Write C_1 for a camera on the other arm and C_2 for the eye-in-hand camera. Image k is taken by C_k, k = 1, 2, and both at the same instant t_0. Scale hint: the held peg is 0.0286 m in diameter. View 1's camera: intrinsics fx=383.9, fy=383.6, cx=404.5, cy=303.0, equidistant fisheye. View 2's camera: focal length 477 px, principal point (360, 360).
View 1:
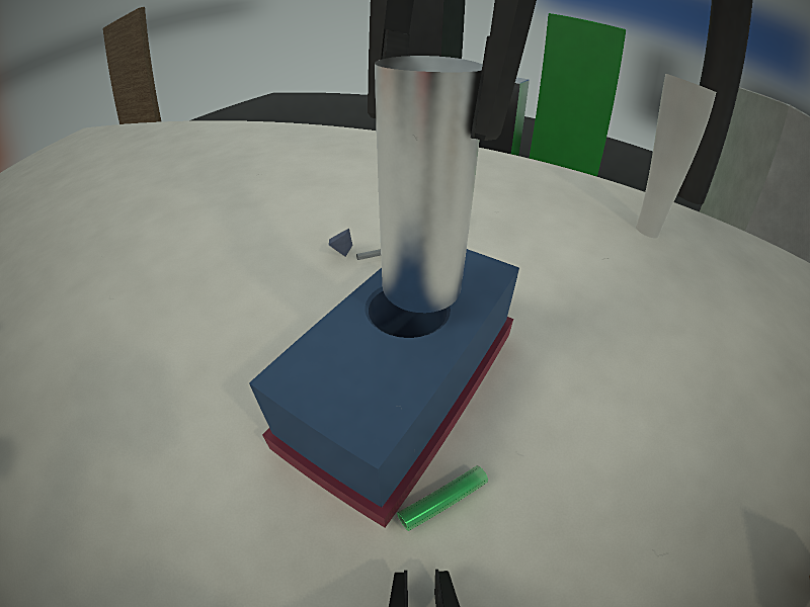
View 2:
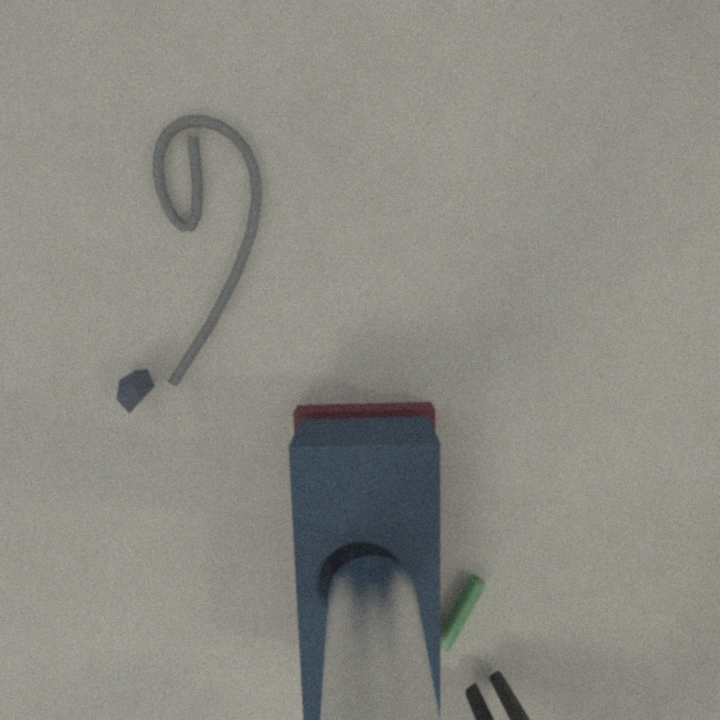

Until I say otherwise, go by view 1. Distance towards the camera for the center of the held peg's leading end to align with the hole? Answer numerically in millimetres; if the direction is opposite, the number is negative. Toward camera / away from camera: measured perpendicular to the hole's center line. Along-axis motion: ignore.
1.1
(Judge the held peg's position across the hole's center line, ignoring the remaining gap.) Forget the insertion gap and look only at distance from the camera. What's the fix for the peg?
Move it toward the camera.
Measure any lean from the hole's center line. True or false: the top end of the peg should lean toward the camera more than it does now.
False
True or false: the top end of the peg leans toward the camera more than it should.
True
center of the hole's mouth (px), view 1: (407, 307)
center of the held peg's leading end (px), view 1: (421, 284)
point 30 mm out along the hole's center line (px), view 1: (410, 238)
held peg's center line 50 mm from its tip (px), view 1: (427, 154)
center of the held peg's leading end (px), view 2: (372, 593)
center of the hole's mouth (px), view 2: (361, 583)
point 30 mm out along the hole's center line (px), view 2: (360, 648)
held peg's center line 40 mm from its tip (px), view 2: (379, 707)
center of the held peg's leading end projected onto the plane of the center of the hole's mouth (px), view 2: (371, 574)
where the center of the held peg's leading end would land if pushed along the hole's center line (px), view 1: (420, 306)
